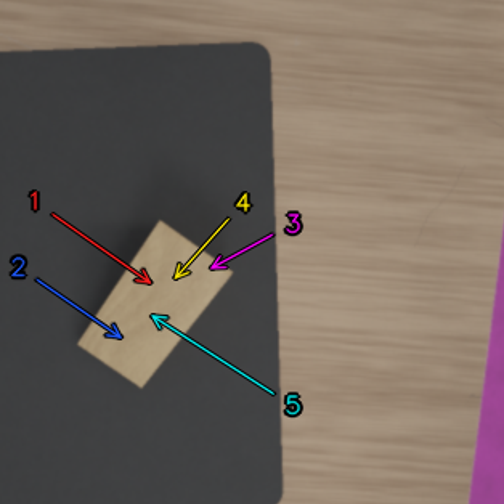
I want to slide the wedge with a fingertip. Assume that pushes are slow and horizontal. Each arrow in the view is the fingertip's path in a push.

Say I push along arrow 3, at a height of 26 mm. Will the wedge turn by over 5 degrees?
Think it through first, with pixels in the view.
The push goes from (272, 234) to (212, 267).
In the view, it goes mostly left.
The center of mass is at (162, 292).
The push's line passes through the center of mass.
Pushing left, through the center of mass, slides it with almost no turn.
Answer: No
